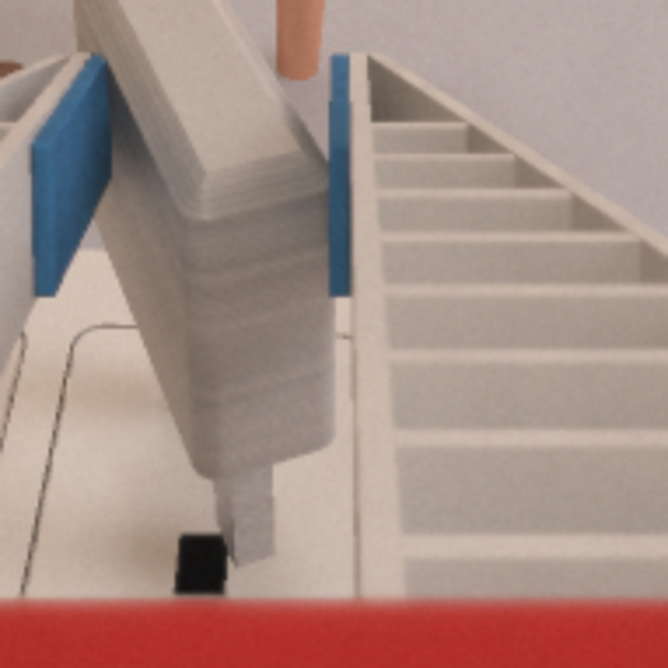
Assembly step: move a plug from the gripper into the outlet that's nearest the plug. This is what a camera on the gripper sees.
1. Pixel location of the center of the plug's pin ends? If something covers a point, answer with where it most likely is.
(211, 457)

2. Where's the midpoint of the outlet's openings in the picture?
(210, 474)

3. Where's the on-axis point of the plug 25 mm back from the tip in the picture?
(201, 270)

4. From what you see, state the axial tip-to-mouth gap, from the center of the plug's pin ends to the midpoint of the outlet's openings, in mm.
2.5

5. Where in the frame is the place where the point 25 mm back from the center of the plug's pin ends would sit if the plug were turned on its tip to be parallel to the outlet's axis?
(215, 270)

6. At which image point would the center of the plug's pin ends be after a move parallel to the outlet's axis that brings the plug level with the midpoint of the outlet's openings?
(210, 475)

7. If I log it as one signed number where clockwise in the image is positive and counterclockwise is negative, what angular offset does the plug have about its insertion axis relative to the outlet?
-22°

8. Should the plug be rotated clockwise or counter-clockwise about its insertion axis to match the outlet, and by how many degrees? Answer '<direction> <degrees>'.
clockwise 22

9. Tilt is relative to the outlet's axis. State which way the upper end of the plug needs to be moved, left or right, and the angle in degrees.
Right, 3 degrees

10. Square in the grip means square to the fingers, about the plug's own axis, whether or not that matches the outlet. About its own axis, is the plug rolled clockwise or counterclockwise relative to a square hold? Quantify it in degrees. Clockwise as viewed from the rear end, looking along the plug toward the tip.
22° counterclockwise

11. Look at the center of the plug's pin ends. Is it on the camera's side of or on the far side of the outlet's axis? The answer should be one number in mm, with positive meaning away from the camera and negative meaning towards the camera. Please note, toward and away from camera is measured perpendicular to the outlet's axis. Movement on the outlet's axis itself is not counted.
0.0

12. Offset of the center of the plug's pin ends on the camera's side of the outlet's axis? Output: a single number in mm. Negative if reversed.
0.0
